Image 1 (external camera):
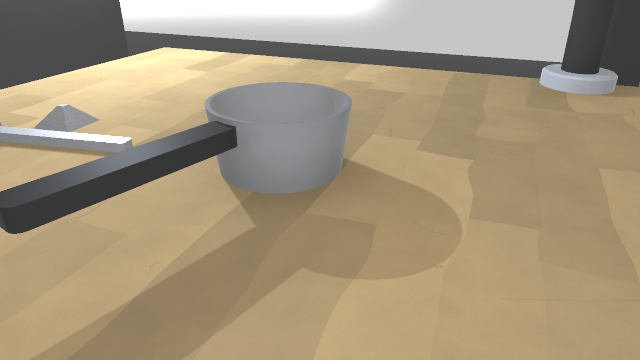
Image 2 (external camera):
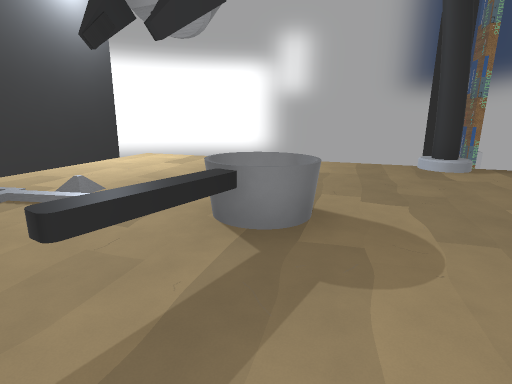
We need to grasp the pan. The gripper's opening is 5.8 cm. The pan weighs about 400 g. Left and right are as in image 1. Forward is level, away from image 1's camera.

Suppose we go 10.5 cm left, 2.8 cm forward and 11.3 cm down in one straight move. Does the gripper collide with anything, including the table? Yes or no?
No
